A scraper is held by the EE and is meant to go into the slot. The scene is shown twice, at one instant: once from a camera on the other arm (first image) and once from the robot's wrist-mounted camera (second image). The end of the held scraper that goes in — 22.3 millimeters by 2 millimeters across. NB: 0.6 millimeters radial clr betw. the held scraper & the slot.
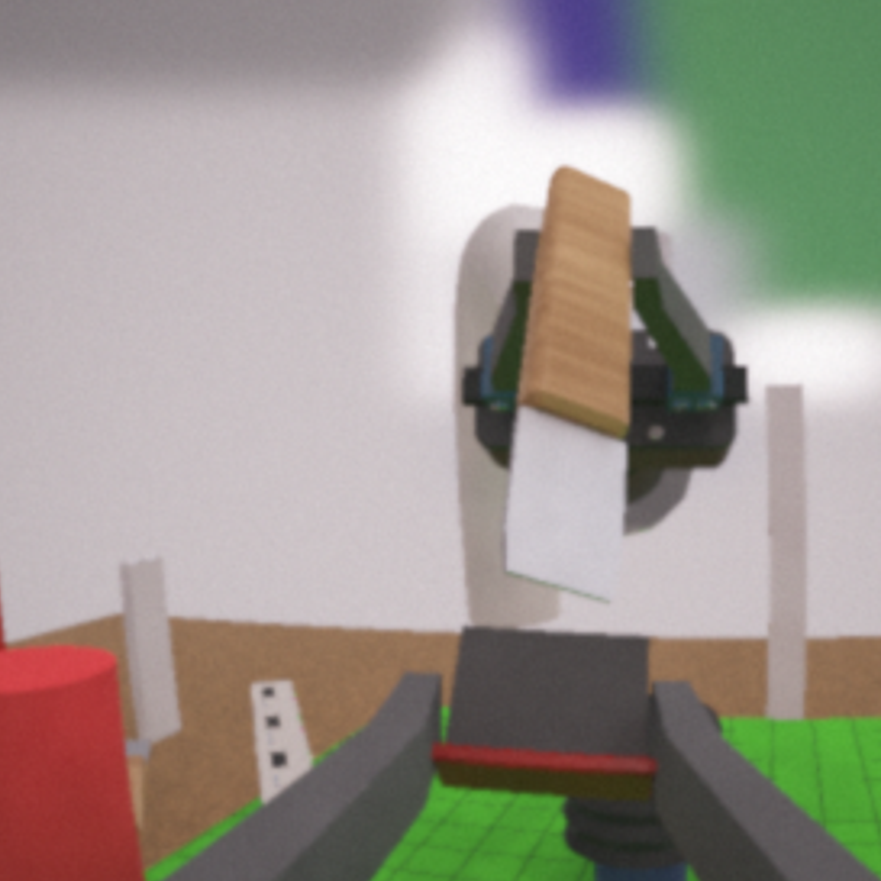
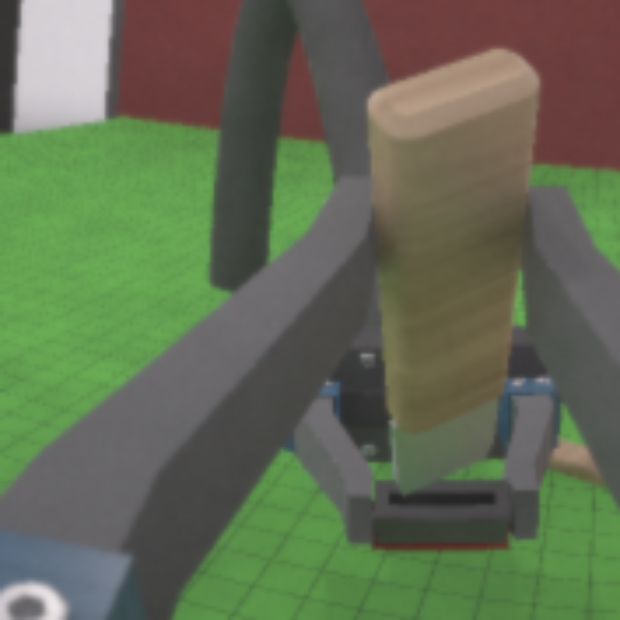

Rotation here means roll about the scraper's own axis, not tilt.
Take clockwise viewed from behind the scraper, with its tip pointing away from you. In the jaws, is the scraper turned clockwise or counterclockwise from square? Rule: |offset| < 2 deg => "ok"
Counterclockwise

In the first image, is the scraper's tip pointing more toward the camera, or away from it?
Toward
